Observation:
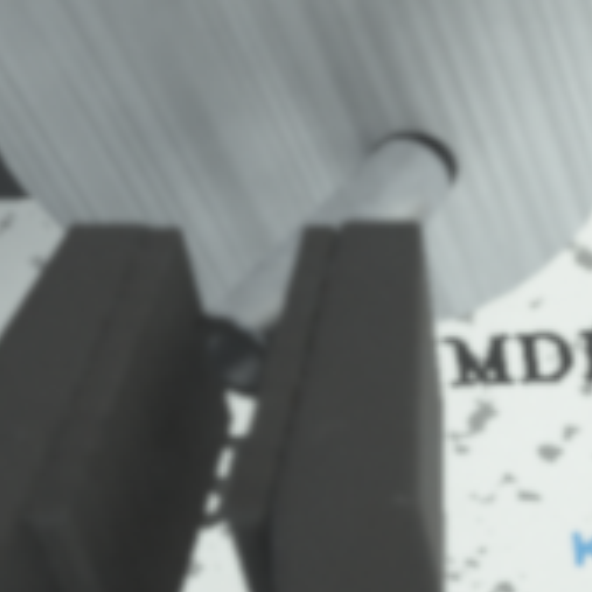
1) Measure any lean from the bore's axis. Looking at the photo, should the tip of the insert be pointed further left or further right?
It should be pointed further left.

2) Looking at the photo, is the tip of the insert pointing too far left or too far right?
It's pointing too far right.
